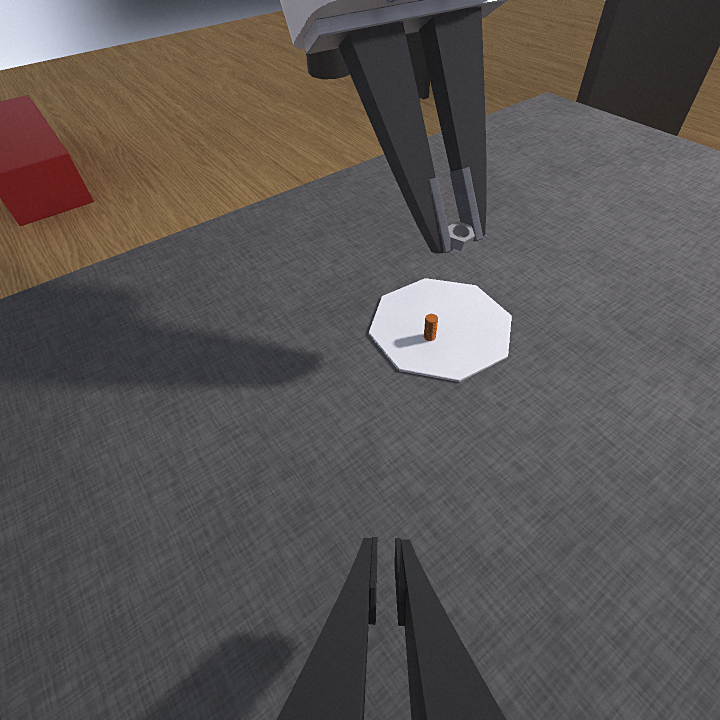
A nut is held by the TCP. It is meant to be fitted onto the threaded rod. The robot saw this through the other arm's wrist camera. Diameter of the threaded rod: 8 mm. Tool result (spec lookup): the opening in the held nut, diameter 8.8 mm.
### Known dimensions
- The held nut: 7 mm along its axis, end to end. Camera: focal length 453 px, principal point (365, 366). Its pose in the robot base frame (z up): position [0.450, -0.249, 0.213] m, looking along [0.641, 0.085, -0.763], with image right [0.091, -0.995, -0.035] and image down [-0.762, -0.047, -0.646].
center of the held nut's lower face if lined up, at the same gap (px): (439, 241)
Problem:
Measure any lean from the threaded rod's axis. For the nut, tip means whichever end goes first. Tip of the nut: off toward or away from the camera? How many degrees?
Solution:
Away, 8.9°
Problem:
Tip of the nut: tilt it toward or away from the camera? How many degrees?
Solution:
Toward, 8.9°
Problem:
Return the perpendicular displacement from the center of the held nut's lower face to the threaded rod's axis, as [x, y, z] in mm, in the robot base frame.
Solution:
[-0.9, 9.4, 0.0]
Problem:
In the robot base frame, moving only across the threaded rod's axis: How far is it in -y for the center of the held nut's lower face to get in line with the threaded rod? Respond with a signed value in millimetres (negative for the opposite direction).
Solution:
-9.4
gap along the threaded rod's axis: 54.2 mm
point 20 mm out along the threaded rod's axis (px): (434, 292)
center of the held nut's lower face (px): (457, 241)
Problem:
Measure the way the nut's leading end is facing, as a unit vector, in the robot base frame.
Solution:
[0.16, 0.10, -0.98]
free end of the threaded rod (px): (431, 317)
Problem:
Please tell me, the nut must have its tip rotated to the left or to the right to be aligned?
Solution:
To the right.
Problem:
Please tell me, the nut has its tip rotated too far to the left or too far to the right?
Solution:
Too far to the left.
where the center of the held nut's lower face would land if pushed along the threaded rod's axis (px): (447, 317)
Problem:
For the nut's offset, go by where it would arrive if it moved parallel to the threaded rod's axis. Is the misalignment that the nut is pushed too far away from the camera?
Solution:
Yes
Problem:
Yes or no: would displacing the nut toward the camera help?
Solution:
Yes
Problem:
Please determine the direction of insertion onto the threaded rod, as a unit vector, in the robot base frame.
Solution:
[0.00, 0.00, -1.00]
